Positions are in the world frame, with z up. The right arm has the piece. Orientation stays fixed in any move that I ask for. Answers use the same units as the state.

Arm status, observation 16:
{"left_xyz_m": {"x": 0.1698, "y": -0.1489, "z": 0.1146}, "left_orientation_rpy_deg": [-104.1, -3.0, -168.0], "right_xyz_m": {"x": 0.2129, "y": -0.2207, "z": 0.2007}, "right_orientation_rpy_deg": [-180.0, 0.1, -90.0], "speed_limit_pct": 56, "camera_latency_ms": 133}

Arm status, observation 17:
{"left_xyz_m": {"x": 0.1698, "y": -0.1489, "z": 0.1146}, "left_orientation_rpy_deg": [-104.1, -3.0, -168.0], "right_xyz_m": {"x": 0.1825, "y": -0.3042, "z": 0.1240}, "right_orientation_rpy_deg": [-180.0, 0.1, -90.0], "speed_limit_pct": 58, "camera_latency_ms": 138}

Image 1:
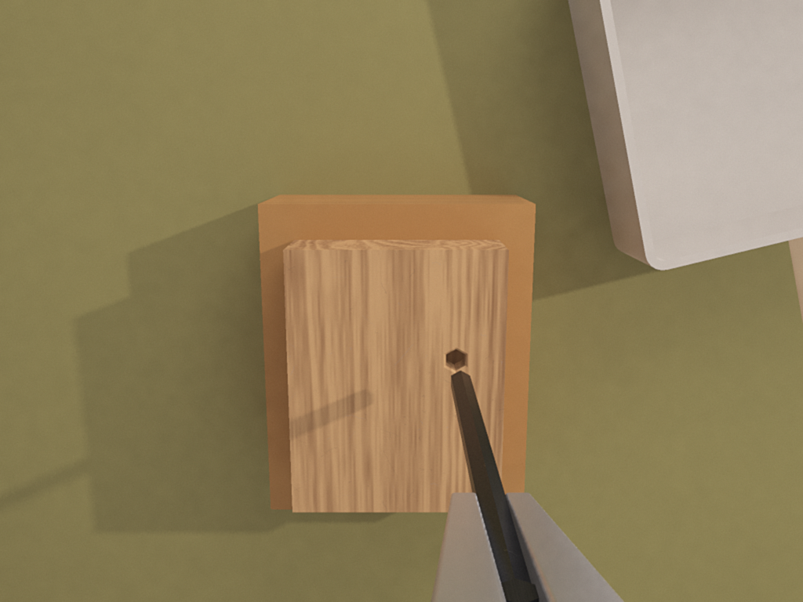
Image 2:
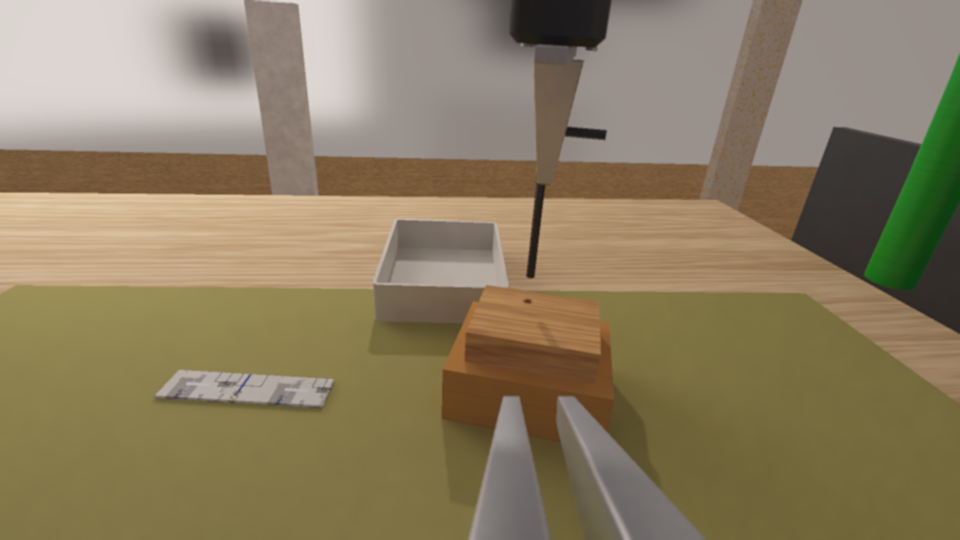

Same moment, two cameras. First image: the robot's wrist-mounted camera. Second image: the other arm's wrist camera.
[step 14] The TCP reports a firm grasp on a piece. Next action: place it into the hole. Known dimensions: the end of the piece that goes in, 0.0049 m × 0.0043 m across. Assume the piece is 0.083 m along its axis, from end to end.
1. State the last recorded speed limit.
58%

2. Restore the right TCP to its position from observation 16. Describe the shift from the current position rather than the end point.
{"x": 0.0304, "y": 0.0835, "z": 0.0767}

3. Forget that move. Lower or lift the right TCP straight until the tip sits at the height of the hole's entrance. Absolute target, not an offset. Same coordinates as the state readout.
{"x": 0.1825, "y": -0.3042, "z": 0.1084}
